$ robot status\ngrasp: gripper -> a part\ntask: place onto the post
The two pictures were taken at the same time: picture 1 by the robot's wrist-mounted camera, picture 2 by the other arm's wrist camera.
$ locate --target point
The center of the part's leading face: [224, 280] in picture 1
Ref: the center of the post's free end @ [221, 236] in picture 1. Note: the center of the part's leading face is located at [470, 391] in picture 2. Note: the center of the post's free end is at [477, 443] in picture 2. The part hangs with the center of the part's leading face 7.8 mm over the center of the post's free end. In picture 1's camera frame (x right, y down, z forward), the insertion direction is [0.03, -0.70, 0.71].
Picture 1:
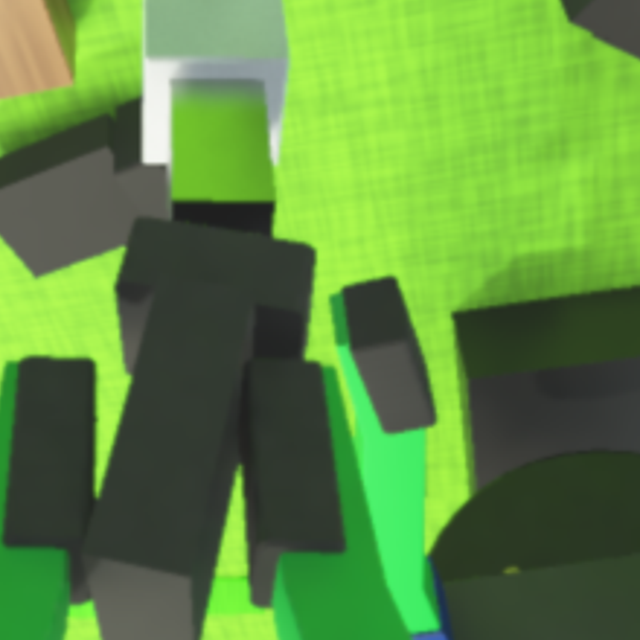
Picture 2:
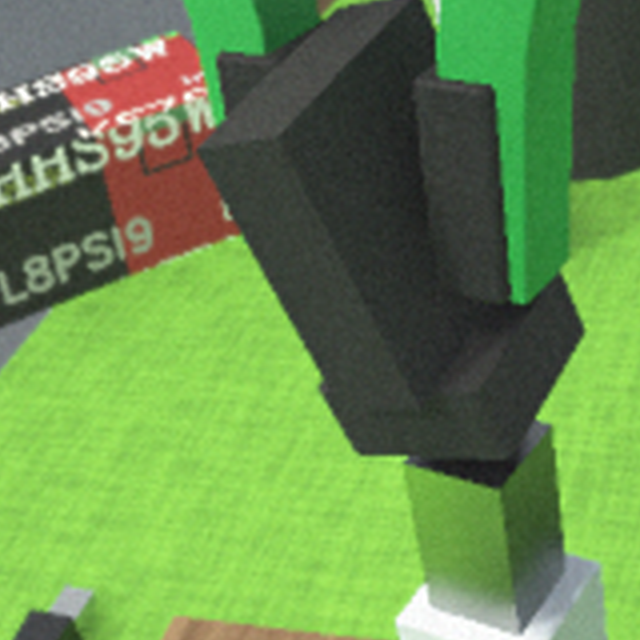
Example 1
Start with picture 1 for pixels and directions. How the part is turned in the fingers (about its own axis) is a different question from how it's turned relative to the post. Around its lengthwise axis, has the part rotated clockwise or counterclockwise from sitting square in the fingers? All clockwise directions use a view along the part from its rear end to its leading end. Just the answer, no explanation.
Counterclockwise
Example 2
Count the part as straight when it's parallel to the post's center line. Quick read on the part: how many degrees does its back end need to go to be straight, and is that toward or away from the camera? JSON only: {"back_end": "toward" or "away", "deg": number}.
{"back_end": "toward", "deg": 7.1}
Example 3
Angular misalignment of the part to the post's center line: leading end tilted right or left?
Right
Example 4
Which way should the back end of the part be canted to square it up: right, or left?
It should be canted right.
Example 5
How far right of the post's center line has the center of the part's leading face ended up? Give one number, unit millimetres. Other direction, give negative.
0.0
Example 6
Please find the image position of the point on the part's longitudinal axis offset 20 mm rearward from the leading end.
[190, 417]
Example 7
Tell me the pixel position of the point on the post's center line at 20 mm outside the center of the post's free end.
[228, 355]
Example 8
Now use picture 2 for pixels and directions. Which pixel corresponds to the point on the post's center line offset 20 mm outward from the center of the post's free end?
[459, 304]
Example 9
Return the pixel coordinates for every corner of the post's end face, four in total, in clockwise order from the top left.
[458, 399], [552, 424], [499, 490], [402, 463]
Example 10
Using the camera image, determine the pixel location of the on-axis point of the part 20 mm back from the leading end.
[403, 255]
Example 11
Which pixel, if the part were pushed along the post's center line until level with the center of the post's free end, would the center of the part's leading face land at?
[477, 443]
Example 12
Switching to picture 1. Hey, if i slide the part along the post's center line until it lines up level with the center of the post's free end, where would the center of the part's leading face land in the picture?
[221, 236]
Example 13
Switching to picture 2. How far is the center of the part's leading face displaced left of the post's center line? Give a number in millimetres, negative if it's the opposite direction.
0.0
